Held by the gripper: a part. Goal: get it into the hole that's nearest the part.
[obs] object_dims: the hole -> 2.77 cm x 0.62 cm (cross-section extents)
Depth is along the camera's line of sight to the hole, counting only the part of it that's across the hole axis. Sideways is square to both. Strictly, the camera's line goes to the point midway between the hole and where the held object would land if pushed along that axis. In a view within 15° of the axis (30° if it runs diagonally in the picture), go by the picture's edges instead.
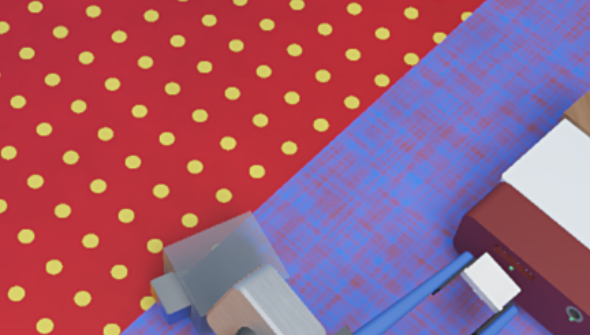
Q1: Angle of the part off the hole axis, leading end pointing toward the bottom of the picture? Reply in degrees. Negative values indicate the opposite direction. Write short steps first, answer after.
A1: Leading end at [501, 272]
10 mm back along its center line: [489, 283]
If it were straight, that would be at [489, 284]
The difference has a component of 0.7 px toward the top of the picture
At about 1.89 px/mm, that's 0.7 / 1.89 = 0.4 mm
Its tail end leans asin(0.4 / 10) = 2° that way, so its leading end points toward the bottom of the picture
=> 2
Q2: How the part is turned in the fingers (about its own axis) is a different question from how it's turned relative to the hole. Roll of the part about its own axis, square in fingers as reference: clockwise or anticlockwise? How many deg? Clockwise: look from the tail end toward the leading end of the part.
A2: 4 deg anticlockwise
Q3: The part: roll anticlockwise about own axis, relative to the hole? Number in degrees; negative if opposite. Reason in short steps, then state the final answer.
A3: Across its leading end, its midline runs from [484, 254] to [519, 291]
Matched to the hole, that would run from [483, 256] to [520, 289]
So it's rolled about 10° clockwise
=> -10
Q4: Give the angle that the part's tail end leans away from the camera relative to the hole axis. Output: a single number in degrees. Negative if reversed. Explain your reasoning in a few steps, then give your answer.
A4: Leading end at [501, 272]
10 mm back along its center line: [489, 283]
If it were straight, that would be at [489, 284]
The difference has a component of 0.1 px further from the camera
At about 0.93 px/mm, that's 0.1 / 0.93 = 0.1 mm
Its tail end leans asin(0.1 / 10) = 1° that way, so its leading end points nearer to the camera
=> 1
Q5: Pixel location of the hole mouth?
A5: [513, 262]
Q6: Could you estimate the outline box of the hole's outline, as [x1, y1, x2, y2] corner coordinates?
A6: [493, 243, 535, 282]
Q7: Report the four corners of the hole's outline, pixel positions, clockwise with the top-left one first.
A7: [495, 243], [535, 276], [532, 282], [493, 249]
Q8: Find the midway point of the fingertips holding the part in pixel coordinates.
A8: [490, 283]
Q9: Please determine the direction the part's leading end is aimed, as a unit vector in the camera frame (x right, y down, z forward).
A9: [0.74, -0.59, 0.32]
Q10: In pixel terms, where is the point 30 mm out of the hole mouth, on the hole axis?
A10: [477, 296]
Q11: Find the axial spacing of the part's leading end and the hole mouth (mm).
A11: 11.0
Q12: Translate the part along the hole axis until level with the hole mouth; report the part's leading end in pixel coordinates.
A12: [515, 260]
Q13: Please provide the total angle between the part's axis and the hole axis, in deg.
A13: 2
